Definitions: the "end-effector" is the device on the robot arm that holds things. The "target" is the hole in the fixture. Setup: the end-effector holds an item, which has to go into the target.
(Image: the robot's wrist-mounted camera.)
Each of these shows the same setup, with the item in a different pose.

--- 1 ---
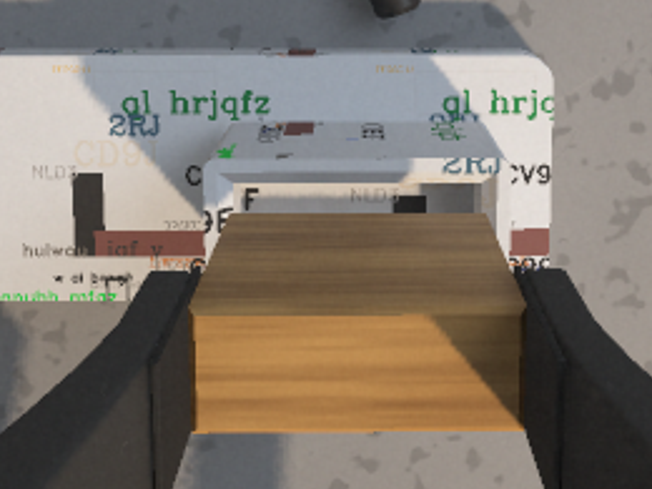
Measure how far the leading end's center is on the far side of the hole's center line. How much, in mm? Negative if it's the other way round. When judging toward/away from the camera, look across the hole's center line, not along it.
0.0
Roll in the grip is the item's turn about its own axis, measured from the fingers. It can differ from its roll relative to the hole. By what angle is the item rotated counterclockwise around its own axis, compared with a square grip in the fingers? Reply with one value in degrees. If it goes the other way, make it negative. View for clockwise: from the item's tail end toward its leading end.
0
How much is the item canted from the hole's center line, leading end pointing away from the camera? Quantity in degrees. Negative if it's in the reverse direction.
0
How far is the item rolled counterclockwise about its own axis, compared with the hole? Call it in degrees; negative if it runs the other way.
0
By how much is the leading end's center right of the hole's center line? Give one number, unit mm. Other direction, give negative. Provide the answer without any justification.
0.0
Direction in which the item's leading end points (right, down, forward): [-0.02, -0.17, 0.99]

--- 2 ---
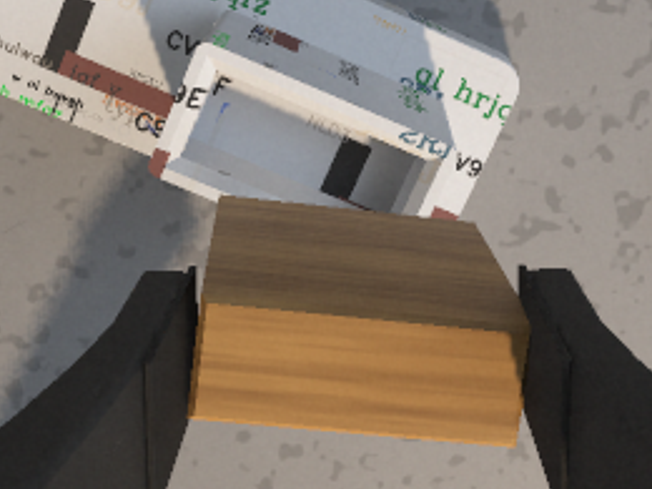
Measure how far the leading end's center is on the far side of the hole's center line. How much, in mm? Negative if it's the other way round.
3.7
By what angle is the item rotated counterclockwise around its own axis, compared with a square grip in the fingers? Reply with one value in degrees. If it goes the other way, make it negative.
-8
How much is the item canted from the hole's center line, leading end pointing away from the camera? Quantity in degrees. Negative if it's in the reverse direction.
4
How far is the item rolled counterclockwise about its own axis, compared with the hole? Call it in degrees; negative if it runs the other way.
16
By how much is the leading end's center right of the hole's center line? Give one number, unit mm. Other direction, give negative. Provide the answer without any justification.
7.0
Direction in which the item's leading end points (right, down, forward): [-0.09, -0.19, 0.98]

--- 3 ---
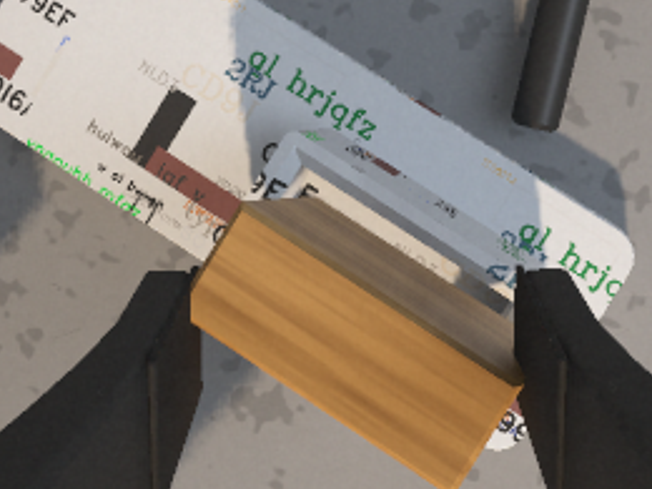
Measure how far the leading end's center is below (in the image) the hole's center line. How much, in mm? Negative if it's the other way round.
2.5
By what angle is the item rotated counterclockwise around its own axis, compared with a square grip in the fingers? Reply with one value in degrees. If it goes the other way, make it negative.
-32
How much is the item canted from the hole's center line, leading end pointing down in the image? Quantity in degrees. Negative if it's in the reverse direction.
3
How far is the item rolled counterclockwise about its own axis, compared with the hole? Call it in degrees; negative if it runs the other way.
1
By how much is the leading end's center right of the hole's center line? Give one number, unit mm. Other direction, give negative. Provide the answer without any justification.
3.5
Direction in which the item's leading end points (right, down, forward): [0.14, 0.05, 0.99]

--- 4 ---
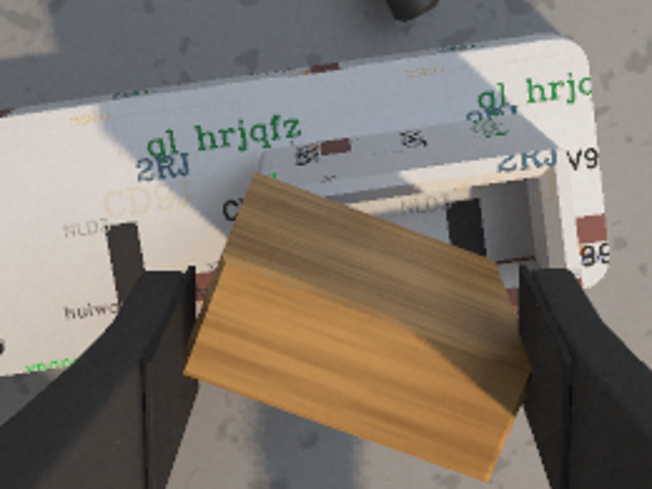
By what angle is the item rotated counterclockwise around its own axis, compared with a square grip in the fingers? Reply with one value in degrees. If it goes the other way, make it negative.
-21
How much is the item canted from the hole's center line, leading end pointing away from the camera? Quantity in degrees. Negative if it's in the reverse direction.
0
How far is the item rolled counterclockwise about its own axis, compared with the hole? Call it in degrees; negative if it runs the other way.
-29
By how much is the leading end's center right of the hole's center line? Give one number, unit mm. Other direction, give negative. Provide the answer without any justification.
-8.4
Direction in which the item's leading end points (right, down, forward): [-0.02, -0.17, 0.99]

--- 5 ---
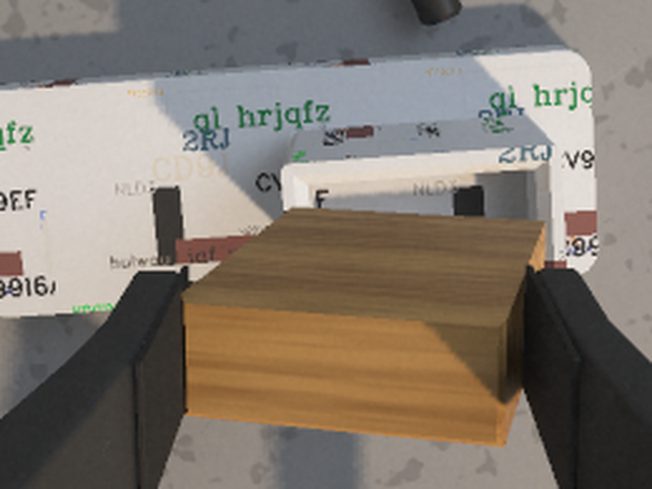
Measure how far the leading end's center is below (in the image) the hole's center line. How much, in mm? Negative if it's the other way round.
-2.2
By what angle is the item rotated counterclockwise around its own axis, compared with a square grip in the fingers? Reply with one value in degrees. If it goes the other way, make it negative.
0
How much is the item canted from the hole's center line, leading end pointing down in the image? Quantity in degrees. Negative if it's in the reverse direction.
-1
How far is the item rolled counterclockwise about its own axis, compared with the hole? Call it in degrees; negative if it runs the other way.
-4
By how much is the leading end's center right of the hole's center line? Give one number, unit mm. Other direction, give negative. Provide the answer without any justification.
-2.7
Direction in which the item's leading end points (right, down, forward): [0.23, -0.17, 0.96]

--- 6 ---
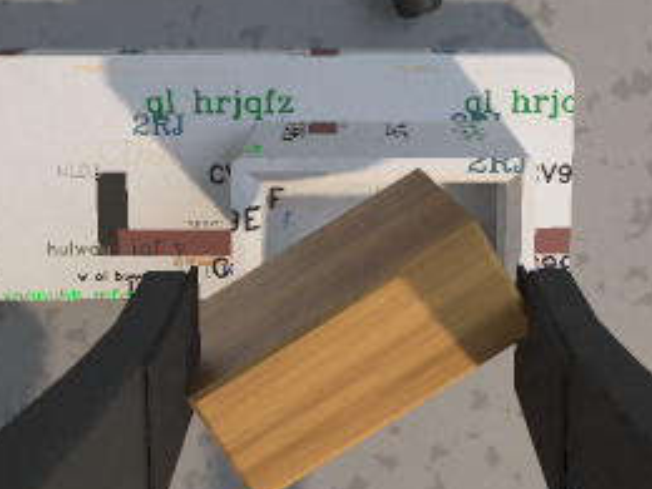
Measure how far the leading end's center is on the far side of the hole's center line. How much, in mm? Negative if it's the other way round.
1.7
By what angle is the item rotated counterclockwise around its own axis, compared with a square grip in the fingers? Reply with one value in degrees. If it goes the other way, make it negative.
31
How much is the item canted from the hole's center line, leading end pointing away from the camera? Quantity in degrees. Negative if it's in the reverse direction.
4
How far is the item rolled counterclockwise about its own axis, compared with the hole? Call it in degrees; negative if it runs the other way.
31
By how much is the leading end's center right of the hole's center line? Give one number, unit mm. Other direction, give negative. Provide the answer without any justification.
-6.8
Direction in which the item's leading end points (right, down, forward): [-0.12, -0.10, 0.99]

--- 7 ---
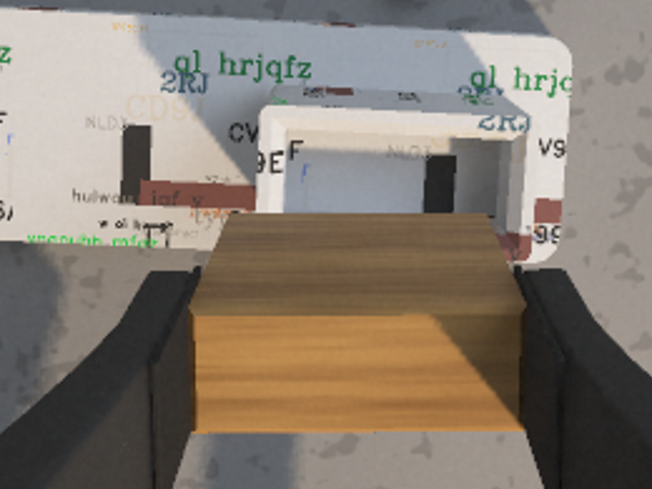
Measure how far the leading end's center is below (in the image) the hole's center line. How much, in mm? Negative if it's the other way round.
5.1
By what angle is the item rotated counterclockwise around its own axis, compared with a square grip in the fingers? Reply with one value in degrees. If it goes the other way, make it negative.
0
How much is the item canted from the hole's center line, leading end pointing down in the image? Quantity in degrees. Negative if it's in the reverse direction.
-2
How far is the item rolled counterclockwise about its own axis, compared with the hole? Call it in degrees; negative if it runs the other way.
3
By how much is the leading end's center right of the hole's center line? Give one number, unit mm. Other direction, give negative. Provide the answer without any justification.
-6.9
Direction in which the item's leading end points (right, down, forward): [-0.02, -0.17, 0.99]

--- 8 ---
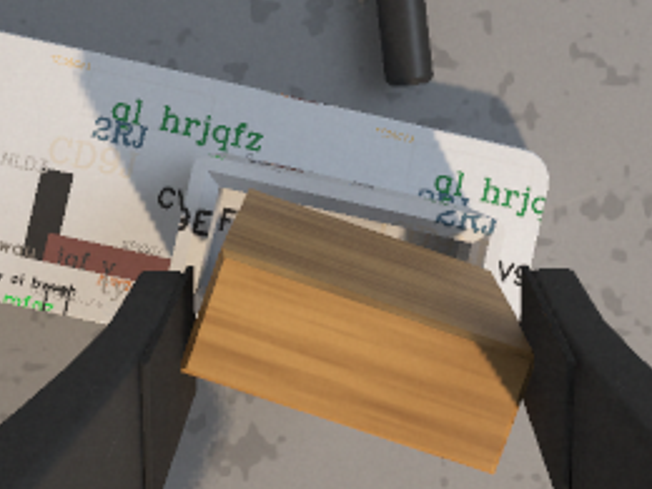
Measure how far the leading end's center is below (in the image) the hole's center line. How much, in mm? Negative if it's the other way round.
0.3
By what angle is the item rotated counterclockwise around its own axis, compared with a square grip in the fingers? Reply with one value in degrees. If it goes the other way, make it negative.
-20
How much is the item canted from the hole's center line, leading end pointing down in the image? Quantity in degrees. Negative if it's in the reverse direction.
-6
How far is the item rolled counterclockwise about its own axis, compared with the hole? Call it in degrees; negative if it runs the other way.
-7
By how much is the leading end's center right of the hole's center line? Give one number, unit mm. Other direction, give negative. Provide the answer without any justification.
2.5
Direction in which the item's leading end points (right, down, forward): [-0.04, -0.10, 0.99]
